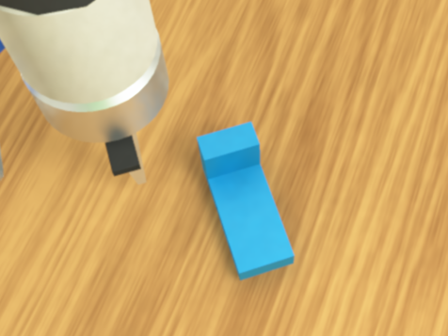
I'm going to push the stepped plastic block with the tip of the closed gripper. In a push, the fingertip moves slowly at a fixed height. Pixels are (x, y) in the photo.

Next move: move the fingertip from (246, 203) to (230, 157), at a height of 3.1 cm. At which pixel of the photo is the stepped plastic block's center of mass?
(241, 194)

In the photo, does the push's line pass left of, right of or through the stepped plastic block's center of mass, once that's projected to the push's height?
Through it

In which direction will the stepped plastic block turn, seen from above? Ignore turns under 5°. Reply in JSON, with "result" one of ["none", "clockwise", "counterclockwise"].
{"result": "none"}
